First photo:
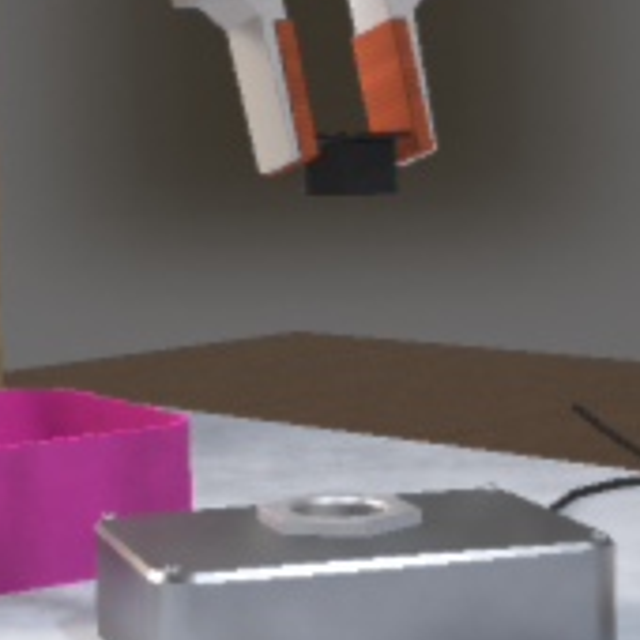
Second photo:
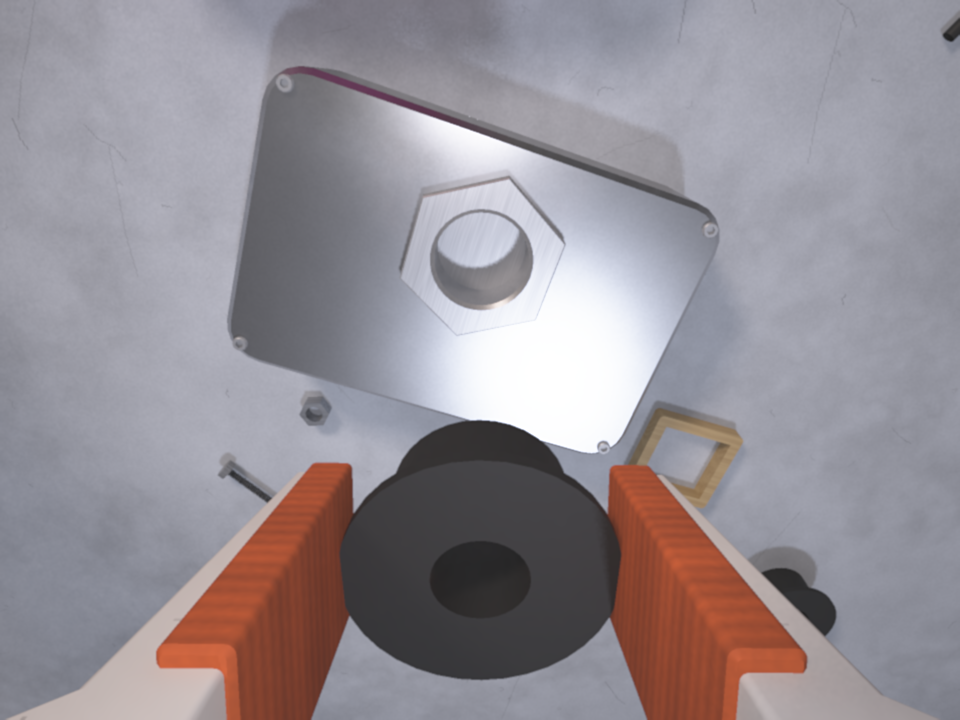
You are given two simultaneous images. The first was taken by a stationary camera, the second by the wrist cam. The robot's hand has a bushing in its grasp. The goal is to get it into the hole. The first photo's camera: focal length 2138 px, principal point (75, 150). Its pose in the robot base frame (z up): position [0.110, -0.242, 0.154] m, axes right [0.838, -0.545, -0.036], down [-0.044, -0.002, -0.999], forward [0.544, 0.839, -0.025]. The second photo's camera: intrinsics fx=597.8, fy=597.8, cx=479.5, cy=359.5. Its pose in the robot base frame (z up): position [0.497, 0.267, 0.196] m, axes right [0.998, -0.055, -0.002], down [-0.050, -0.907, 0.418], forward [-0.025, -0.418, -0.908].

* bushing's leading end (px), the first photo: (351, 194)
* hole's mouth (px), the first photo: (338, 507)
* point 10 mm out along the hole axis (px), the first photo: (336, 471)
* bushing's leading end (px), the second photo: (480, 495)
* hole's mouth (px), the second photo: (481, 261)
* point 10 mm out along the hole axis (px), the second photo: (481, 271)
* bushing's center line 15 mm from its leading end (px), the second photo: (480, 569)
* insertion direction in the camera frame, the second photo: [0.00, -0.42, 0.91]
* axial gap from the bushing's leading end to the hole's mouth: 89 mm
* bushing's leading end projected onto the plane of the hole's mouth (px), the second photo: (480, 300)
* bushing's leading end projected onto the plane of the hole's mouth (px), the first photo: (361, 513)
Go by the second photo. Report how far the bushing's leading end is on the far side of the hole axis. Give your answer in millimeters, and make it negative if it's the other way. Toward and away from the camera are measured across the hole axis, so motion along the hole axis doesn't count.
+11
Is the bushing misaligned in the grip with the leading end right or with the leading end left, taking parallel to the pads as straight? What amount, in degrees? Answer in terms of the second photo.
0°
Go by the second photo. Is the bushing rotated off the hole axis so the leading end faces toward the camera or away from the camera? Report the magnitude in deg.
away, 1°
